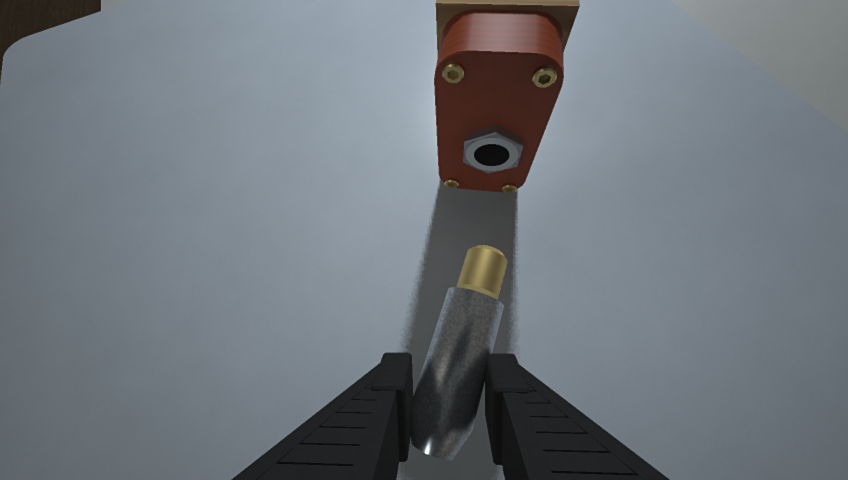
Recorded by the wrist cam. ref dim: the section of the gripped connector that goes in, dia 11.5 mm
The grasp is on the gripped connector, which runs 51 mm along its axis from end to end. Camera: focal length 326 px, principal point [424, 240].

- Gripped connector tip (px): [488, 251]
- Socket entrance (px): [491, 155]
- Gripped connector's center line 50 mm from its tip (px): [432, 446]
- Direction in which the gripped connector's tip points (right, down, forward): [0.33, -0.88, 0.35]
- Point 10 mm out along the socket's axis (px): [489, 180]
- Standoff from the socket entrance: 36.9 mm
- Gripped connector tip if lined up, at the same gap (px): [483, 257]
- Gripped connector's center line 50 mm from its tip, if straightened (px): [472, 459]
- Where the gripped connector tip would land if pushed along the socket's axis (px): [496, 146]
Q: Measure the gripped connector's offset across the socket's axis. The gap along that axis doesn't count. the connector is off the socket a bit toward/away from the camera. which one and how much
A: toward, 4.7 mm
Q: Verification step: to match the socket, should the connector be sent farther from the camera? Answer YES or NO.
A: YES
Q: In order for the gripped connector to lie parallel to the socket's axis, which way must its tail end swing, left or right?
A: Right
